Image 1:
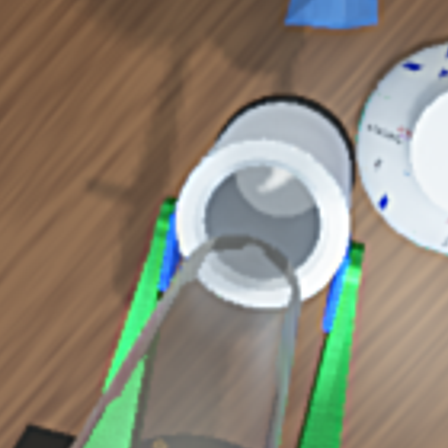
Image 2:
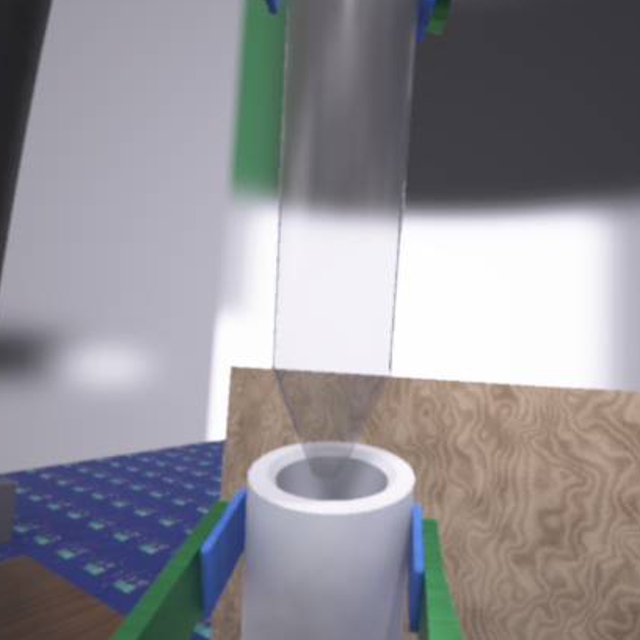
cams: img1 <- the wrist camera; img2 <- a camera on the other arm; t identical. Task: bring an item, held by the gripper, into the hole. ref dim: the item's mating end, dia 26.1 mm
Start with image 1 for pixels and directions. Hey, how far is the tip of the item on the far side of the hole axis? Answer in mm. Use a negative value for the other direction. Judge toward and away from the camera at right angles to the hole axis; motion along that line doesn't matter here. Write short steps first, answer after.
Image 1: tip at [251, 258], hole at [261, 225]
Image 2: tip at [326, 472], hole at [333, 469]
Let g be the gap along the axis, d the offset away from image 1's camera, and s the offset to the right in image 1
s ≈ 0.5 mm
In image 1 it looks 7.8 mm out along the axis: 0.31 g + 0.95 d = 7.8
In image 2 it looks -0.5 mm out along the axis: 0.92 g - 0.38 d - 0.1 s = -0.5
Solving: g = 2.6 mm, d = 7.4 mm
=> 7.4
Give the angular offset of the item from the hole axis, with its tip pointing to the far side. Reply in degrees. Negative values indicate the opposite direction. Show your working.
If it were straight, the item would be seen about 20° from end-on
It's seen about 20° from end-on
Its tail end leans 20 - 20 = 0°
=> 0
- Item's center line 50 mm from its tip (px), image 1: [216, 354]
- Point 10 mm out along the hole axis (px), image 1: [256, 239]
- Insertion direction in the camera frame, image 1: [0.12, -0.17, 0.98]
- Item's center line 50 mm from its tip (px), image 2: [339, 247]
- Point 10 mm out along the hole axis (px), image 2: [335, 429]
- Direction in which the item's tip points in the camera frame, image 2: [-0.07, 0.99, 0.09]
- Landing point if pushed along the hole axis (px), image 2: [326, 482]
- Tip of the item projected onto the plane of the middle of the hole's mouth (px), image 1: [252, 255]
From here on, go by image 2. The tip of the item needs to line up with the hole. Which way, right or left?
Right
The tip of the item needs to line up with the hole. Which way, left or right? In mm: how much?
Right, 1.5 mm
